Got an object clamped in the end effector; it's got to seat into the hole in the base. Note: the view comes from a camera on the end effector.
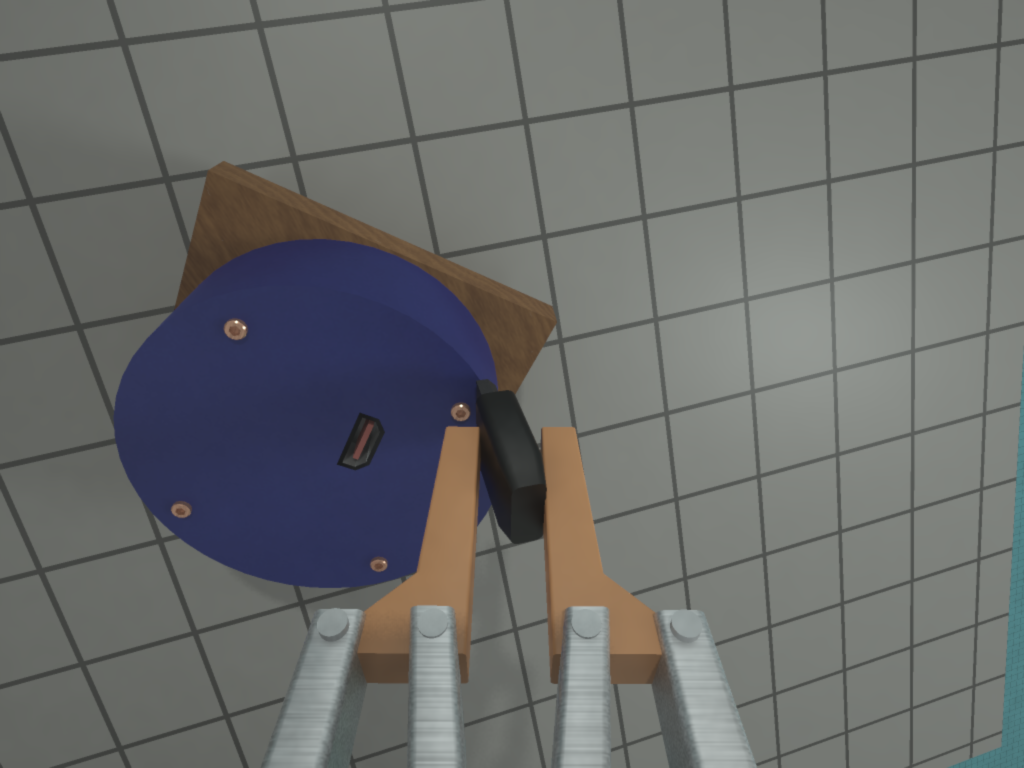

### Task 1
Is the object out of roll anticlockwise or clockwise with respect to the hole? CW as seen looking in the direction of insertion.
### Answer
Anticlockwise
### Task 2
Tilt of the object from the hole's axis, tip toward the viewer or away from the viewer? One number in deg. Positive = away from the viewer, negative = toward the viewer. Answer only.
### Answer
-4.1
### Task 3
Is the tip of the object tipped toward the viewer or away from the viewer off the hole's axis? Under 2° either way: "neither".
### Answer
Toward
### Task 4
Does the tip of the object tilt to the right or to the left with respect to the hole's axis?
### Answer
Left
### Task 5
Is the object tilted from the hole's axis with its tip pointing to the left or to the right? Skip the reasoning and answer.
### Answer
Left
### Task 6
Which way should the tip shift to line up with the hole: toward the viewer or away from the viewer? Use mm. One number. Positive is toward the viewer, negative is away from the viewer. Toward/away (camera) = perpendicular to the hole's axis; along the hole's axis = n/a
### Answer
-15.6
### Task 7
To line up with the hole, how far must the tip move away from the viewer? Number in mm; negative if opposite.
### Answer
+15.6
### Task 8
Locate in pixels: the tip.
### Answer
(485, 402)
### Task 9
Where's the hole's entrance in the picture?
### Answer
(362, 443)
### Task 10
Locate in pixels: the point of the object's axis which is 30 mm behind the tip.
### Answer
(520, 495)
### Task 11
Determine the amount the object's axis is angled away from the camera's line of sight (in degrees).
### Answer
40.5°
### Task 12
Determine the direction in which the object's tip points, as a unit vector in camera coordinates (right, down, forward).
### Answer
[-0.26, -0.58, 0.77]
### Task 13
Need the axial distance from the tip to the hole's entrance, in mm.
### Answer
1.0 mm
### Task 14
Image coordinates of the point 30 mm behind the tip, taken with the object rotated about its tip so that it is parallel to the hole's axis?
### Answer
(491, 487)
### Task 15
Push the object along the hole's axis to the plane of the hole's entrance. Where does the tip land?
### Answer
(485, 400)
